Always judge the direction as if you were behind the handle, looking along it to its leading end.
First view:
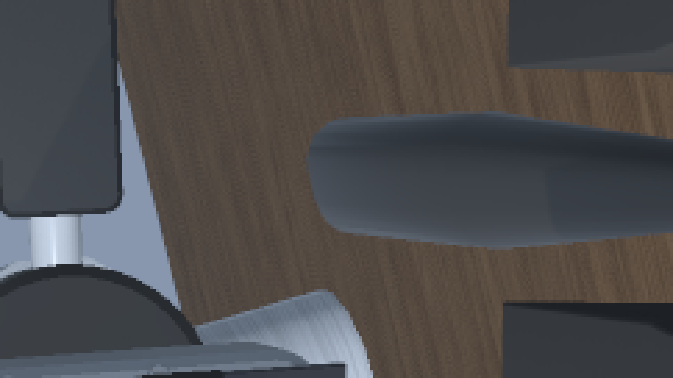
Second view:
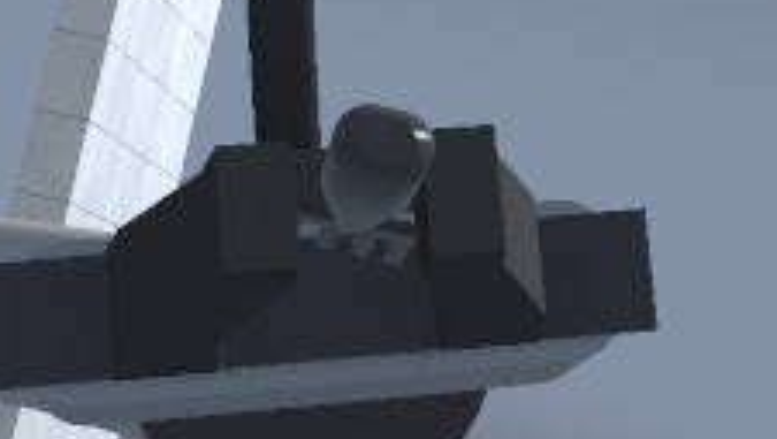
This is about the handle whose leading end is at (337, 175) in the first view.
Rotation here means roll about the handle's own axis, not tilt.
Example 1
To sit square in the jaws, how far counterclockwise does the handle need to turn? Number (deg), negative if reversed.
-17
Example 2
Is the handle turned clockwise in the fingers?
No
